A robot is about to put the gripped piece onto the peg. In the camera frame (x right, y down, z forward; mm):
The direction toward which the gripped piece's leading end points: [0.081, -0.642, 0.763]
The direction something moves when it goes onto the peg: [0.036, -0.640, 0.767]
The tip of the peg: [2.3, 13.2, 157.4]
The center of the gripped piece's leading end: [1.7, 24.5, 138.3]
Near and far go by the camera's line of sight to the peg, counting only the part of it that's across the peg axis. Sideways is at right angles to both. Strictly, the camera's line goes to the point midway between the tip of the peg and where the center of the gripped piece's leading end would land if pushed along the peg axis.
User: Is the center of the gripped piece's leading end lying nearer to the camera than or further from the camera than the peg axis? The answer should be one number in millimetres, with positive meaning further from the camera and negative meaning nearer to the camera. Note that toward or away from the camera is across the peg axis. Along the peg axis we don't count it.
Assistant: -3.5

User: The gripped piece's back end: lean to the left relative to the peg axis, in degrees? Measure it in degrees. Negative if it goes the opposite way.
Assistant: 3

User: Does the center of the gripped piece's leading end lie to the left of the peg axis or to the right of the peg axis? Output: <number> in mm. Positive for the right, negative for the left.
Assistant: 0.2
